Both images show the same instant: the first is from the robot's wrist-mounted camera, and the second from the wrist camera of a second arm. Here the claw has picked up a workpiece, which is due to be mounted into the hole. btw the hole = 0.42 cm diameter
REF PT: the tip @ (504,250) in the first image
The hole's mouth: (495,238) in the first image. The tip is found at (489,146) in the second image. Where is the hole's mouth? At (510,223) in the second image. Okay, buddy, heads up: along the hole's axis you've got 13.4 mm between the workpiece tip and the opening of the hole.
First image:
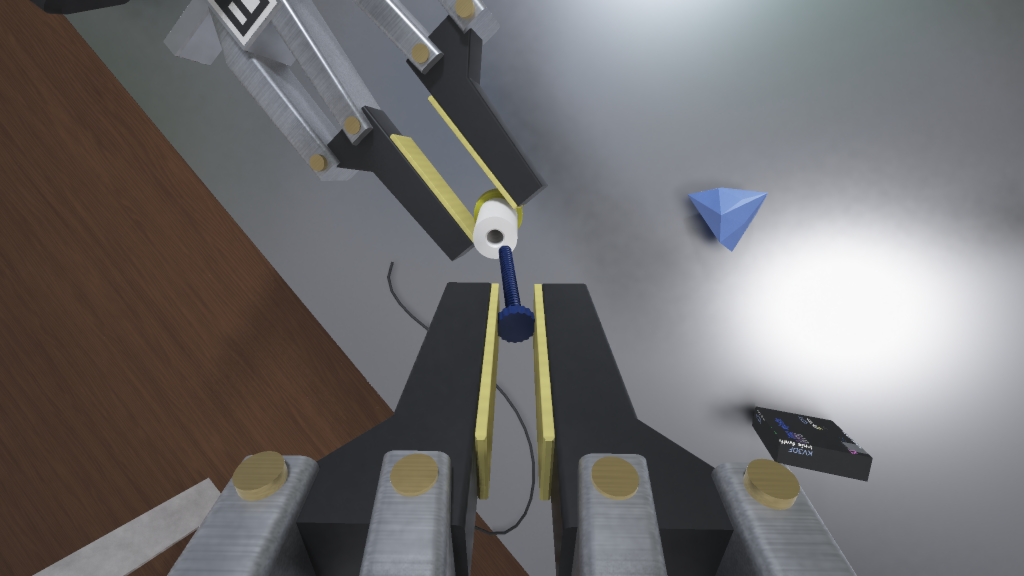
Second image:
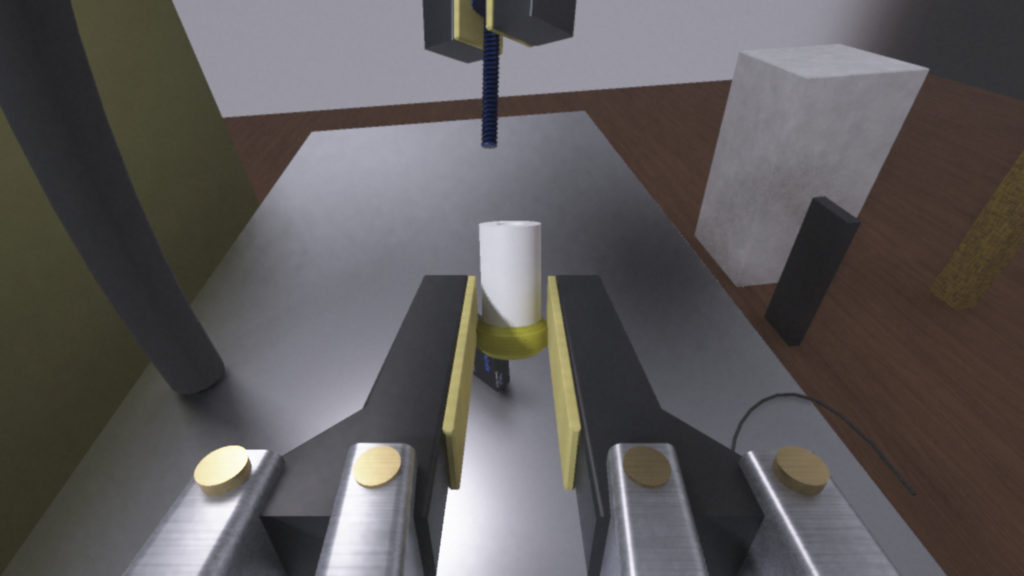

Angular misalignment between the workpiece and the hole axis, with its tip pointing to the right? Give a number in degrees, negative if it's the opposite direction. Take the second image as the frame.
-3

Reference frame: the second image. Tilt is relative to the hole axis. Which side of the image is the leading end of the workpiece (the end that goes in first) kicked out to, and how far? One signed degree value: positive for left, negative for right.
3°

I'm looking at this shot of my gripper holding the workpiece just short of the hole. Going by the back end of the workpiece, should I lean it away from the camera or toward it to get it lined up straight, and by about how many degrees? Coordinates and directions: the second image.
Toward the camera, 12°

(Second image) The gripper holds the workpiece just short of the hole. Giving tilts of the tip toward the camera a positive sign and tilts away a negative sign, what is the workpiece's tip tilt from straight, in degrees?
+12°
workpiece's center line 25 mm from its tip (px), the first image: (515,324)
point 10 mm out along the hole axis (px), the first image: (492,252)
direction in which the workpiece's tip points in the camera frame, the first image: [-0.09, -0.59, 0.80]
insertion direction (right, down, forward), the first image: [0.01, -0.44, 0.90]
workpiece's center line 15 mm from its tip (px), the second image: (491,59)
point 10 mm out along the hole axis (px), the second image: (509,166)
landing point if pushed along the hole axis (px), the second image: (491,223)
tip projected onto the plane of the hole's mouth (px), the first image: (506,230)

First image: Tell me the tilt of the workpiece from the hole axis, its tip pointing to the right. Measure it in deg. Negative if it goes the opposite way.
-7

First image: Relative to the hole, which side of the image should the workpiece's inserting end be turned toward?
Right
